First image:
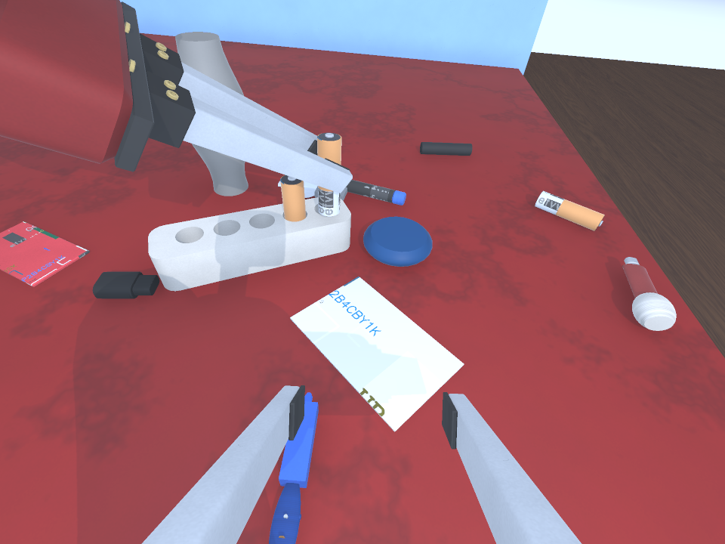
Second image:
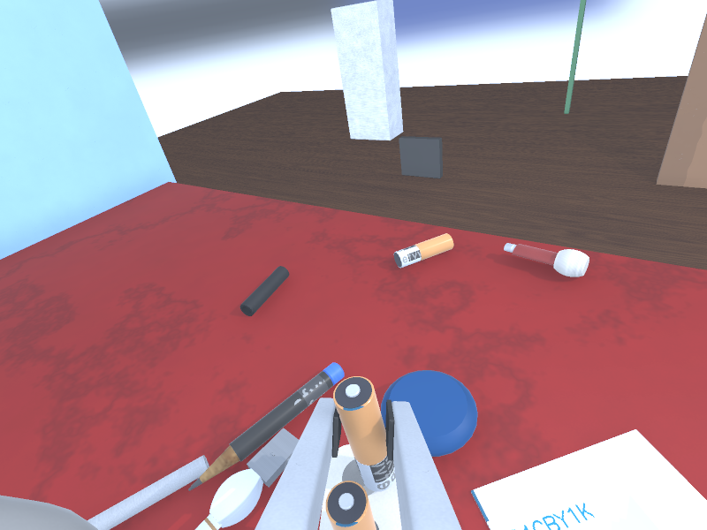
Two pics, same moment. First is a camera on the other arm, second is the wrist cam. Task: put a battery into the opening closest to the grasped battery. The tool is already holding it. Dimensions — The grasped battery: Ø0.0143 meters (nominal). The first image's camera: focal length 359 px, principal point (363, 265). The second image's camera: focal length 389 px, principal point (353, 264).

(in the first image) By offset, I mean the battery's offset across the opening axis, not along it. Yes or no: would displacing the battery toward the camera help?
No
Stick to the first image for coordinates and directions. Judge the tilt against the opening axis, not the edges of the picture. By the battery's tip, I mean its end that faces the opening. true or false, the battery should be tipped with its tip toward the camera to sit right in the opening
false
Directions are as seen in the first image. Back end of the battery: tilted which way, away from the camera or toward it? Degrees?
Away from the camera, 4°
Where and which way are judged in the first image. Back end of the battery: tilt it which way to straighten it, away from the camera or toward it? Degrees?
Toward the camera, 4°
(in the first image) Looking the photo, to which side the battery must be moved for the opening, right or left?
Left
